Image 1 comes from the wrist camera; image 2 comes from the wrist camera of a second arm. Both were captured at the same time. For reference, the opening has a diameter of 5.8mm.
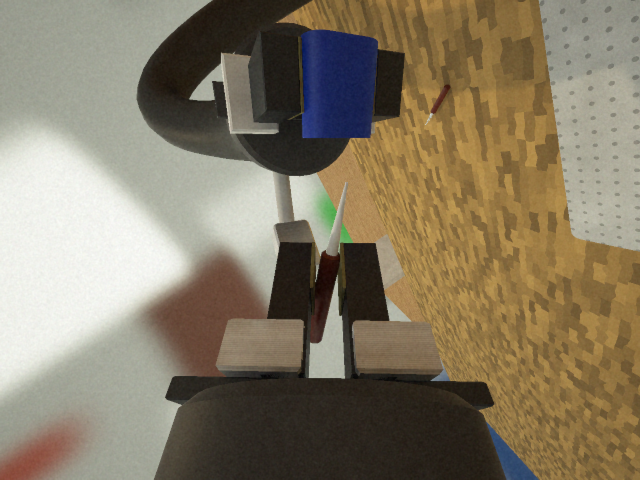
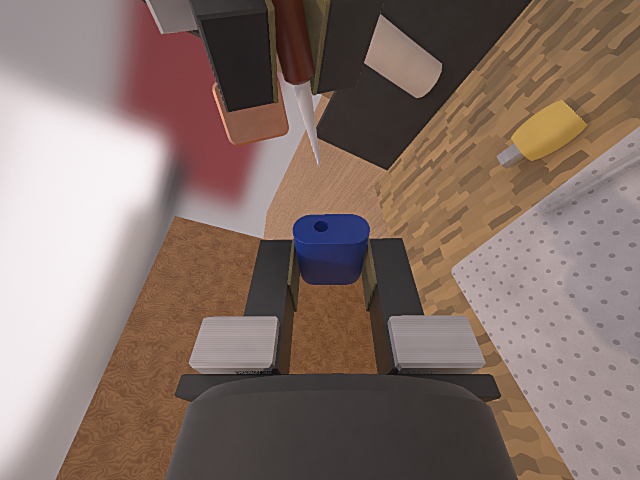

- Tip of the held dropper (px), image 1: (346, 182)
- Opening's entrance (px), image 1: (330, 137)
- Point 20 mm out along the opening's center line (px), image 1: (329, 186)
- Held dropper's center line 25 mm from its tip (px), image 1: (334, 241)
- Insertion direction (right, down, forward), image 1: [0.01, -0.92, -0.39]
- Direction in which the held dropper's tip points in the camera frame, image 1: [0.17, -0.90, -0.40]
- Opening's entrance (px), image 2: (321, 226)
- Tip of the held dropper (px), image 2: (319, 165)
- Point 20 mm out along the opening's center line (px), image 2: (319, 186)
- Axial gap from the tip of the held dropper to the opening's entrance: 15.3 mm
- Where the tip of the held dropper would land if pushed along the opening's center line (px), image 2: (320, 195)
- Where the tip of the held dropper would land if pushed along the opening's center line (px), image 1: (349, 138)
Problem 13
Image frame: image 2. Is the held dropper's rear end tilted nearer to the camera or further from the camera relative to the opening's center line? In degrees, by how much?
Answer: Nearer, 4°
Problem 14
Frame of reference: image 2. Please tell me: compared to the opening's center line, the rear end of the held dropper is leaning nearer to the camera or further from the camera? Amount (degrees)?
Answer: Nearer, 4°
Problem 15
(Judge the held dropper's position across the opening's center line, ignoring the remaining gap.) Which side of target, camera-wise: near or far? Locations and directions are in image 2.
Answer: Far.
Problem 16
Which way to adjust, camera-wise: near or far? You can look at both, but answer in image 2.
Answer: Near.
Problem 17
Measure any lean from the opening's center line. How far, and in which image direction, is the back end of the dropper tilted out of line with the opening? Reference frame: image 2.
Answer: 8° to the left
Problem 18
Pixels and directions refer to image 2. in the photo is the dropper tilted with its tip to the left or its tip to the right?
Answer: right
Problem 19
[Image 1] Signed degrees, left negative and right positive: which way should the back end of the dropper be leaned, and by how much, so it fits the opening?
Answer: +9°
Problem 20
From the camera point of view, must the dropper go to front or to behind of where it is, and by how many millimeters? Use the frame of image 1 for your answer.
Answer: To behind, 16.0 mm
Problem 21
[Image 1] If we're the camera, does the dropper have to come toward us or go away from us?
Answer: away from us
